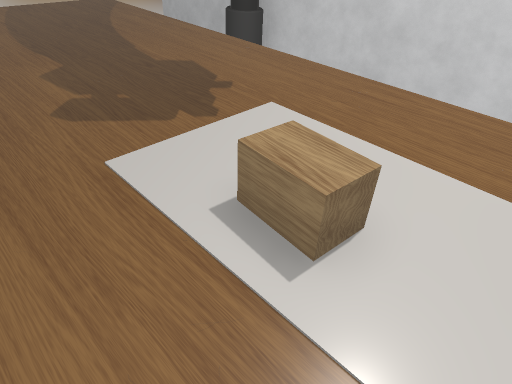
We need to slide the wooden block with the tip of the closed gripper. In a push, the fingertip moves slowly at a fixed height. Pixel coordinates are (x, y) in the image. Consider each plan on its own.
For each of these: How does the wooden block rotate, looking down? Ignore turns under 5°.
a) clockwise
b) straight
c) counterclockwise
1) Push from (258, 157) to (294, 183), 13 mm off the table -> a
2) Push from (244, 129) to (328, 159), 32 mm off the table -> a
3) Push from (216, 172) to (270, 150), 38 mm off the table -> a
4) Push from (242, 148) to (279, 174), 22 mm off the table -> b
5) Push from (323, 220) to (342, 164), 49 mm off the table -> c
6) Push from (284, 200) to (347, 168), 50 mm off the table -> c
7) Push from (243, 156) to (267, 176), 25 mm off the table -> c
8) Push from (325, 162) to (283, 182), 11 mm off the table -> c
